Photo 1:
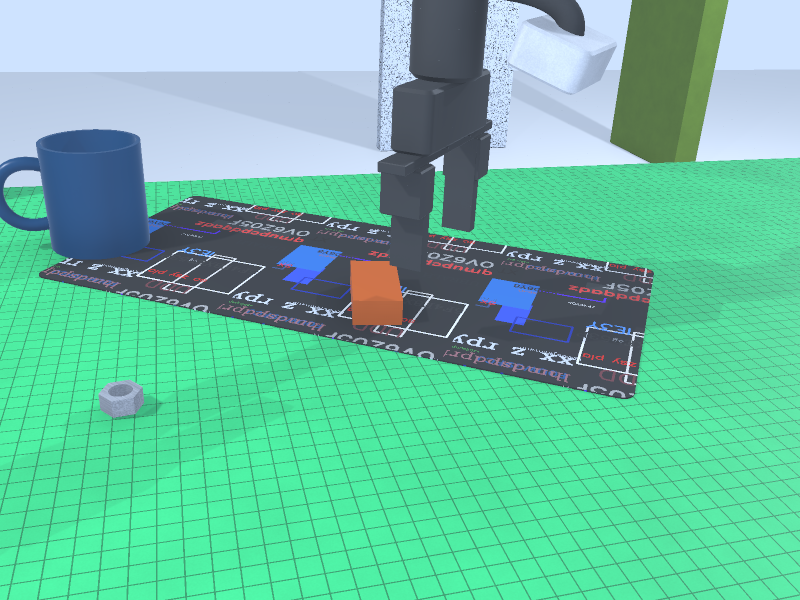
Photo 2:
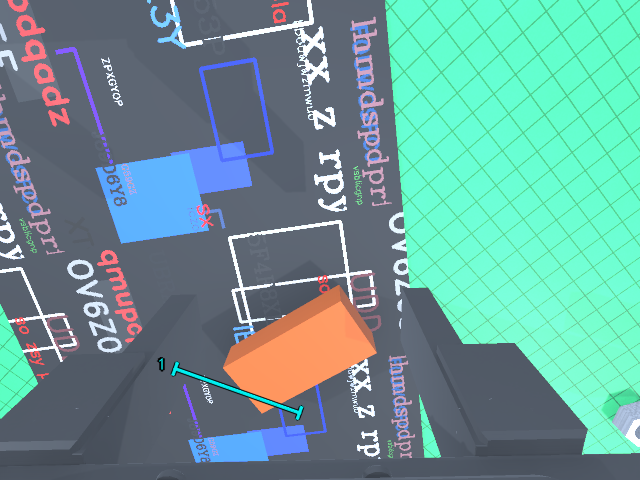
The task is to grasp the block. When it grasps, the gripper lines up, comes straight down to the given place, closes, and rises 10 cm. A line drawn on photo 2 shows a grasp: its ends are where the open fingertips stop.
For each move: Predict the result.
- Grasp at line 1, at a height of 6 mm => A finger catches its edge, and pushes it aside.
